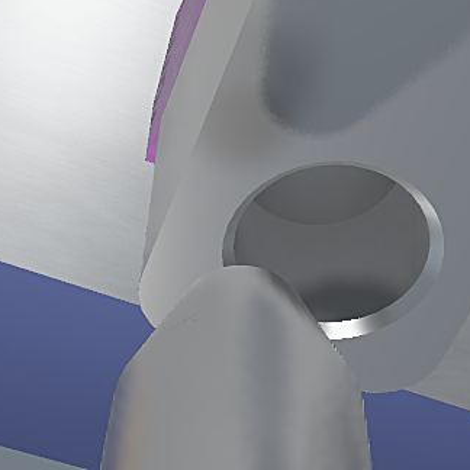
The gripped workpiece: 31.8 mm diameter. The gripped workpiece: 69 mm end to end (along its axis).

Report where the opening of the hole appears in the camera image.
[332, 254]
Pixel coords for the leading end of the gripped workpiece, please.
[241, 316]
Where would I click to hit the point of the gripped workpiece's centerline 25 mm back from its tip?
[237, 453]
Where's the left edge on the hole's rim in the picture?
[234, 261]
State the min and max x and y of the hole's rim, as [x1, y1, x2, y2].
[234, 171, 432, 330]
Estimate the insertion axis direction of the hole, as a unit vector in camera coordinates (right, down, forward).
[0.00, -0.44, 0.90]
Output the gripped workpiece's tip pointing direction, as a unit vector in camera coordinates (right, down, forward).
[0.03, -0.41, 0.91]
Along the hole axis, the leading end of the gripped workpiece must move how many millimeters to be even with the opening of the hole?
26 mm
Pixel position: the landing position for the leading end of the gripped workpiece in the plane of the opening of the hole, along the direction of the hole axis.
[240, 208]
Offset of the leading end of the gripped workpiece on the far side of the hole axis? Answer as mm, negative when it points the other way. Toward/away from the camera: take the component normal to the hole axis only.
-11
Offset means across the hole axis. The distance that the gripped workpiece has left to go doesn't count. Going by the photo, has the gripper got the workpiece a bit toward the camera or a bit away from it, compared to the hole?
A bit toward the camera, 11 mm.
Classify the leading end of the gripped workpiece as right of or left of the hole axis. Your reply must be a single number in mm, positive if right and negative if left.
-15
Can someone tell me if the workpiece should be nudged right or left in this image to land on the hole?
It should be nudged right.
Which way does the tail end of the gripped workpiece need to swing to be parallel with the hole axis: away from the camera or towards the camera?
Away
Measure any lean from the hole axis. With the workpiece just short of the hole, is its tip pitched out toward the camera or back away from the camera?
Back away from the camera
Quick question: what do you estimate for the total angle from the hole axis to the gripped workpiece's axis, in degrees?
3 deg
